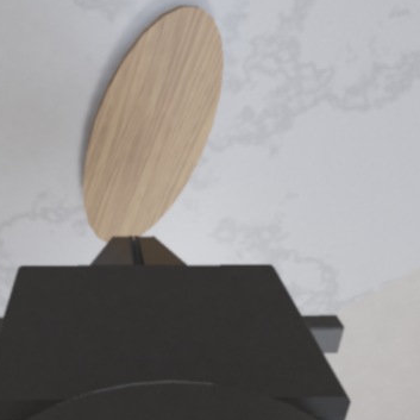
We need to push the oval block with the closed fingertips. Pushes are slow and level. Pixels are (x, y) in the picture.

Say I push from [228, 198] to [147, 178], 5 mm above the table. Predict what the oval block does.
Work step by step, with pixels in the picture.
In the picture, it goes mostly left.
The center of mass is at [148, 135].
The push's line passes below the center of mass.
Pushing left, below the center of mass, turns it clockwise.
Answer: It slides, and turns clockwise by about 20° (seen from above).
